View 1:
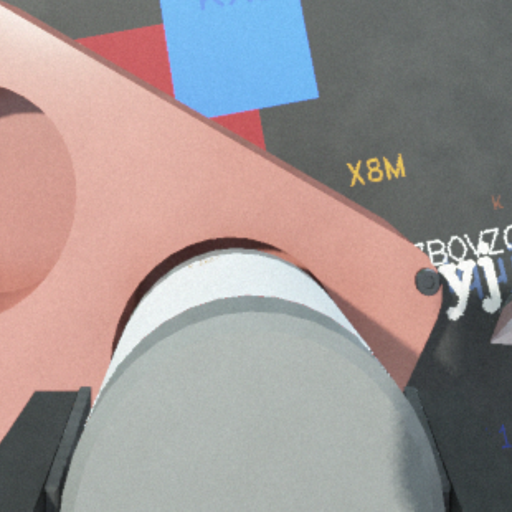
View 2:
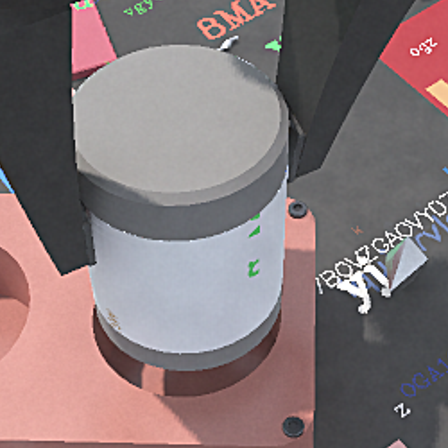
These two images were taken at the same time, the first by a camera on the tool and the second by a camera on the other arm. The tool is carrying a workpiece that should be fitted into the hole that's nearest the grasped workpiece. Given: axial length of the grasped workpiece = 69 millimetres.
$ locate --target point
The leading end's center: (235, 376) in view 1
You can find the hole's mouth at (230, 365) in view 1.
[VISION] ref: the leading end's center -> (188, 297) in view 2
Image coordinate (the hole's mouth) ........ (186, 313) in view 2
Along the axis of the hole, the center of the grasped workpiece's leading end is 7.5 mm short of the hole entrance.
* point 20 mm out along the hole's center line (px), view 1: (227, 397)
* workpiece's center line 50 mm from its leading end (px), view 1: (247, 472)
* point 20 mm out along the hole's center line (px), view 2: (181, 273)
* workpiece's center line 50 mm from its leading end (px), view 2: (179, 172)
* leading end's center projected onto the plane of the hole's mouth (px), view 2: (190, 311)
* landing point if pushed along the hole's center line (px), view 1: (235, 365)
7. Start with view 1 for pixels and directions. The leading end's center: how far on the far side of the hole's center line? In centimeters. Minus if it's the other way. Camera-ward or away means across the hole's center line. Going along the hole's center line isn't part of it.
-0.01
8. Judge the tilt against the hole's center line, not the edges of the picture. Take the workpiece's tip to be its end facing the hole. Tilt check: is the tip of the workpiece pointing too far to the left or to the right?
left
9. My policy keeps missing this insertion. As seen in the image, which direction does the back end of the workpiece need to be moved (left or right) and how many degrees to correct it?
Left, 3 degrees
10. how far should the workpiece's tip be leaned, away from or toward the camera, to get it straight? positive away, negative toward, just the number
-2°
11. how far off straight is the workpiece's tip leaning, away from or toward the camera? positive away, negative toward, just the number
+2°
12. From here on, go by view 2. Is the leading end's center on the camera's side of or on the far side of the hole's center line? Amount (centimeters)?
far side, 0.04 cm
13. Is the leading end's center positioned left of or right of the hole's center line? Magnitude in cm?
right, 0.12 cm
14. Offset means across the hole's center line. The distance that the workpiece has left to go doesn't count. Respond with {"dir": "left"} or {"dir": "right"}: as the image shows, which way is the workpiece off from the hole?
{"dir": "right"}
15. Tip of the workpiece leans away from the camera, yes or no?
No
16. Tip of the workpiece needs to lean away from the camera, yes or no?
Yes
